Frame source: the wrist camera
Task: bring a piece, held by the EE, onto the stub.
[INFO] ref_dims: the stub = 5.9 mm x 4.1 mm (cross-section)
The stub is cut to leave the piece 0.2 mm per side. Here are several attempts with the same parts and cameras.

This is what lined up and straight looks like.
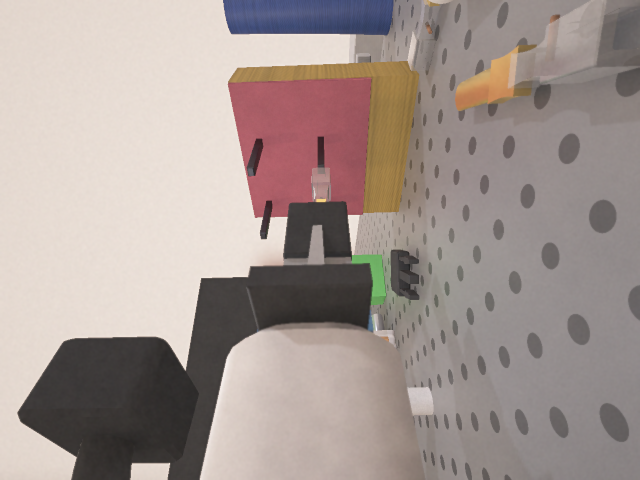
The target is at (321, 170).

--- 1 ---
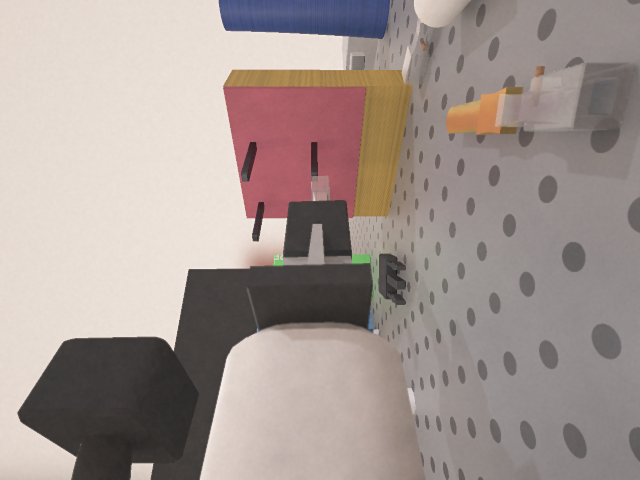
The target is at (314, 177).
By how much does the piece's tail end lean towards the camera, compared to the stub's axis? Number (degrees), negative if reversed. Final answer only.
7
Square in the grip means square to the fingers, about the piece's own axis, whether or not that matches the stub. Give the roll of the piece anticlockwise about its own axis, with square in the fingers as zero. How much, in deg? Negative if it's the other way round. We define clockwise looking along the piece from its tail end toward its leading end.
0
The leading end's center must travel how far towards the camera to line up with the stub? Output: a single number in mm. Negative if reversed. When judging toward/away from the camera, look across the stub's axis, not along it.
-0.1
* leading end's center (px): (320, 185)

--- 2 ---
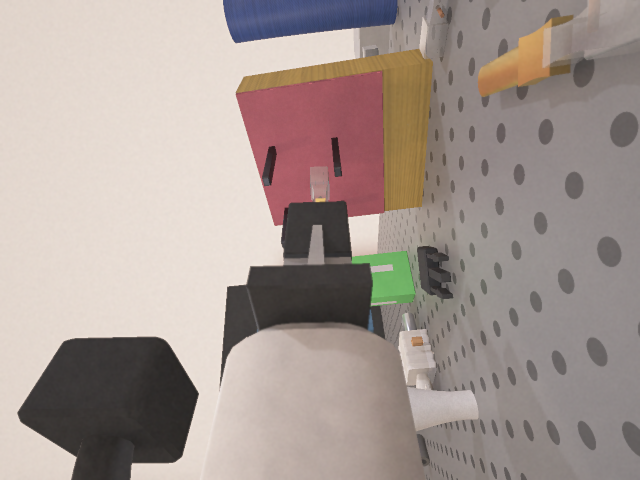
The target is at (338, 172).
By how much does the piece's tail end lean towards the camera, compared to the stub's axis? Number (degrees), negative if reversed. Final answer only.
0
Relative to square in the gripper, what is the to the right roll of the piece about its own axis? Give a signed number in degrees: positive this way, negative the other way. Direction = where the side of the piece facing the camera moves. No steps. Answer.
0
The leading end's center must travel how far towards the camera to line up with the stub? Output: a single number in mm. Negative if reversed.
0.8
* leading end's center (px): (319, 175)

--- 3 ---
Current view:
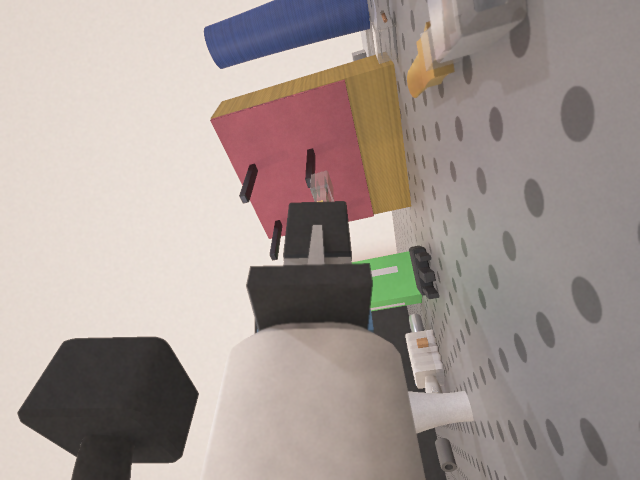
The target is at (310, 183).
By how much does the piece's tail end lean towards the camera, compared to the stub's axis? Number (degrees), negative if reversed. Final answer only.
2
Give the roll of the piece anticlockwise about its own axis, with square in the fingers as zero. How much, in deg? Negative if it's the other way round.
16
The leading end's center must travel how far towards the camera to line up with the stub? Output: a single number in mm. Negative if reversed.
-1.9
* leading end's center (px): (322, 181)

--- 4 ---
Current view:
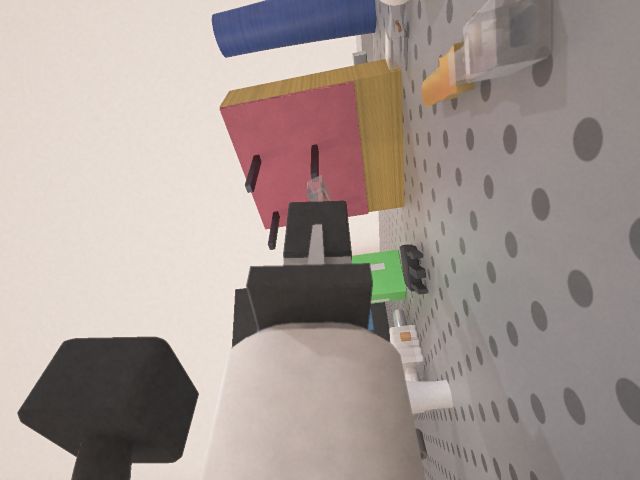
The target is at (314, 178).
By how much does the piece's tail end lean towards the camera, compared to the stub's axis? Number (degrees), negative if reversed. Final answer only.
6
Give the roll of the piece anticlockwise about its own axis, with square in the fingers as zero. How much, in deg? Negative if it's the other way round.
26
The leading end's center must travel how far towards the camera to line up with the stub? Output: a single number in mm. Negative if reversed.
-0.4
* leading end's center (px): (319, 186)

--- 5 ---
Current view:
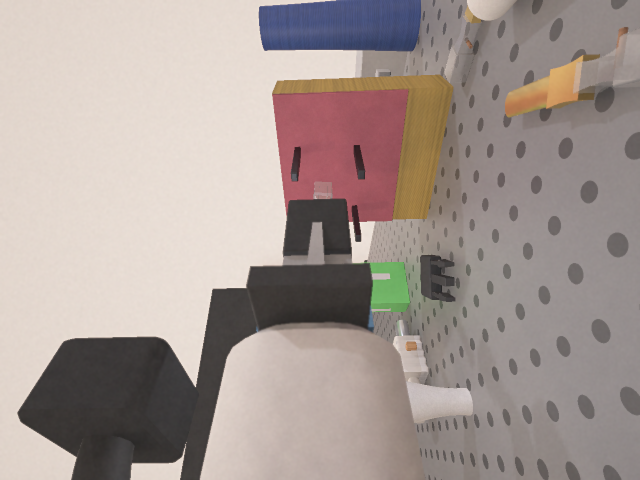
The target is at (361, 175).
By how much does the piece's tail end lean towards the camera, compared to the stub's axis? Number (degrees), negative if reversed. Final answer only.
7
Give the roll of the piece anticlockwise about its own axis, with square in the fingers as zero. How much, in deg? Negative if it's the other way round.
-4
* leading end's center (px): (323, 191)

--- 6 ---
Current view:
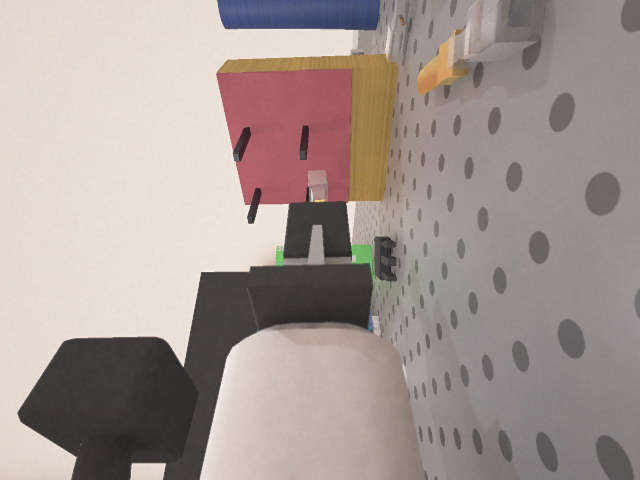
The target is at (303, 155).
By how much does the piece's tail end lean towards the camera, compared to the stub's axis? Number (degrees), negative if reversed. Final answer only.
2
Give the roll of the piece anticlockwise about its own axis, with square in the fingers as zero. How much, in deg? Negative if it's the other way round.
0
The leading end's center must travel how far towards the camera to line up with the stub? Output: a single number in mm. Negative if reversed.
2.1
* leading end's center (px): (317, 179)

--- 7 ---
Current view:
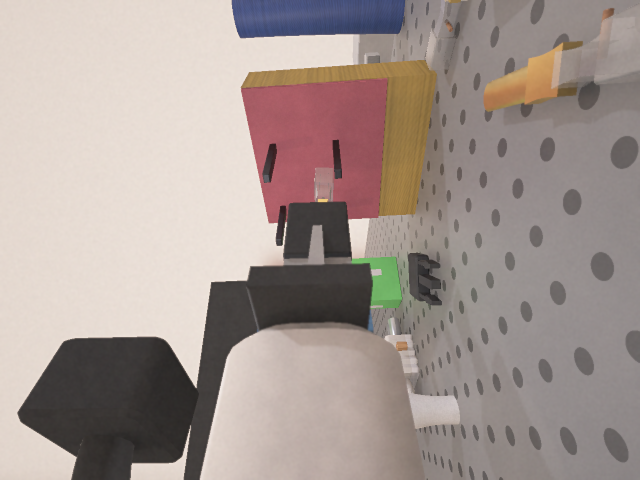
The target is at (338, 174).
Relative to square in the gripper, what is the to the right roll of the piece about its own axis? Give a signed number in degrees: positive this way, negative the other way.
2
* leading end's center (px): (324, 176)
